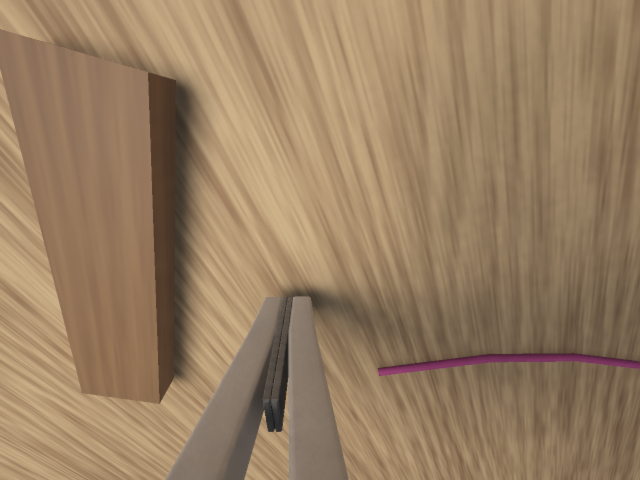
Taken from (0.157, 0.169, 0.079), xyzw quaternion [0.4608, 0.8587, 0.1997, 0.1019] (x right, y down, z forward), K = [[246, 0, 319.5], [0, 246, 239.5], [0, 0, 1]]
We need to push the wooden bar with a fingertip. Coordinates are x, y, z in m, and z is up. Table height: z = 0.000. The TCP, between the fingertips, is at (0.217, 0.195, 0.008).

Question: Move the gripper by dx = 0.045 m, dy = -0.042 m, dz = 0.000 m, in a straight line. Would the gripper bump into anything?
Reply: Yes

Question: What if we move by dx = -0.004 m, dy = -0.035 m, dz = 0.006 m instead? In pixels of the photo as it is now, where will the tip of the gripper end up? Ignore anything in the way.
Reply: (194, 267)

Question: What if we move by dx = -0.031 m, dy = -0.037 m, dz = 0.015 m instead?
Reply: (211, 200)
